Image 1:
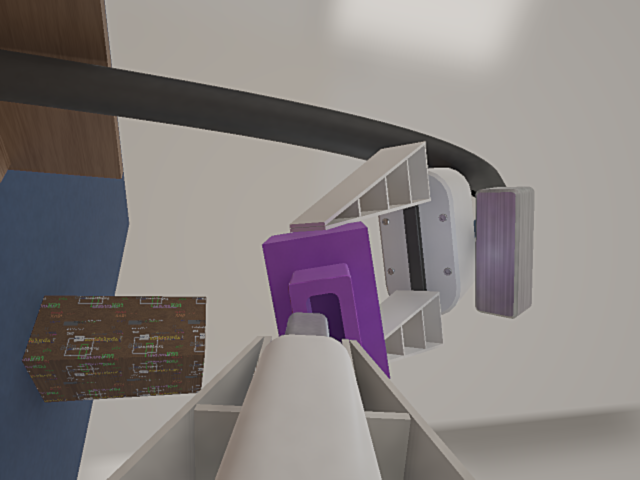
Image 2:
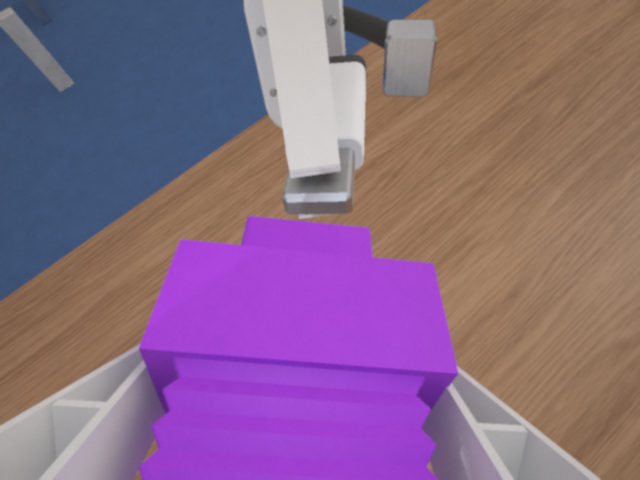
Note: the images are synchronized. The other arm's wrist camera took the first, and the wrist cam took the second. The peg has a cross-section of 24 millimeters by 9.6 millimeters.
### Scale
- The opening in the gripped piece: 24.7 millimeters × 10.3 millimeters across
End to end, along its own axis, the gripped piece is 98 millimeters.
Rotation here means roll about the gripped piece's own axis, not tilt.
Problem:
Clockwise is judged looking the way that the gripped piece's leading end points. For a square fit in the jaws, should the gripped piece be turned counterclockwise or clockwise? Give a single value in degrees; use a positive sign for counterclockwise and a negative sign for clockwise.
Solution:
2

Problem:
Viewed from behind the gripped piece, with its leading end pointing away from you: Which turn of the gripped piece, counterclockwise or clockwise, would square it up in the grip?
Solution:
counterclockwise

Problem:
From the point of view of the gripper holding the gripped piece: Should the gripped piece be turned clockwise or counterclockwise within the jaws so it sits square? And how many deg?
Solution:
2° counterclockwise
